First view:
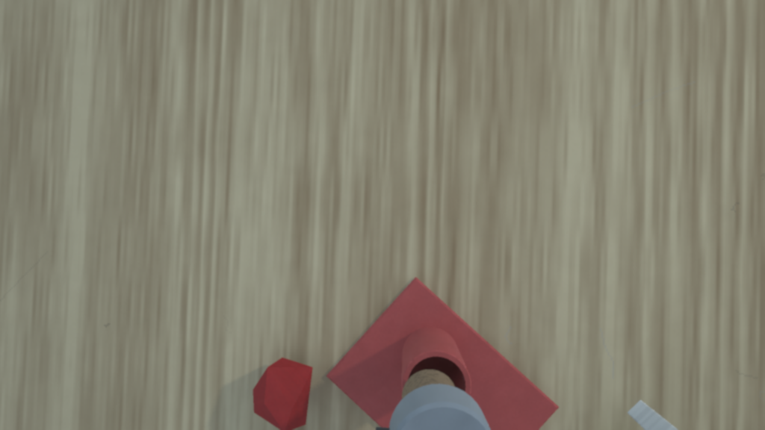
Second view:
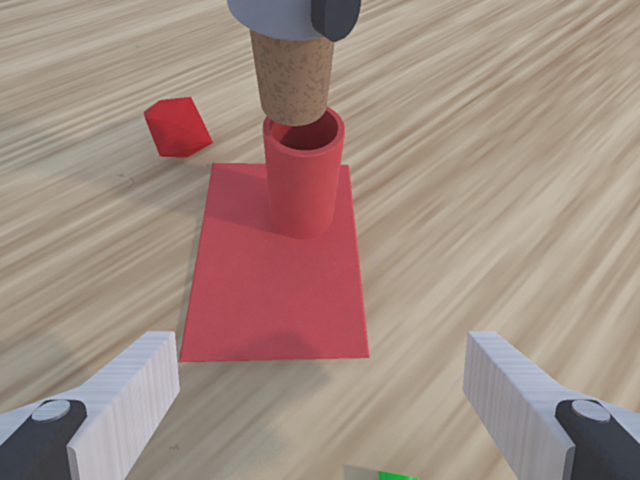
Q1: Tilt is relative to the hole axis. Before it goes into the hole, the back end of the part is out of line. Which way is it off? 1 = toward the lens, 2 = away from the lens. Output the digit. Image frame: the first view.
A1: 2
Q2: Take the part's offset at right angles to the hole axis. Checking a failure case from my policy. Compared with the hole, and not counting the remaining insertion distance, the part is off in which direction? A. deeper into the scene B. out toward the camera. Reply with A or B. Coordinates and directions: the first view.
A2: A
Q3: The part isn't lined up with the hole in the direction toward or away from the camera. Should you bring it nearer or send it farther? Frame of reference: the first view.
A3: Nearer
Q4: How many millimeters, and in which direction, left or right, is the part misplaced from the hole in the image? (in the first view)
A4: 3.1 mm, left
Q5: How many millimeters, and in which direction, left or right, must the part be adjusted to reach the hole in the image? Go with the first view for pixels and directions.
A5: 3.1 mm, right
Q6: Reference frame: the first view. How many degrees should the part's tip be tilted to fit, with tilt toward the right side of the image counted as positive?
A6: 2°
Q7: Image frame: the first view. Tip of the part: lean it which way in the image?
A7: Right
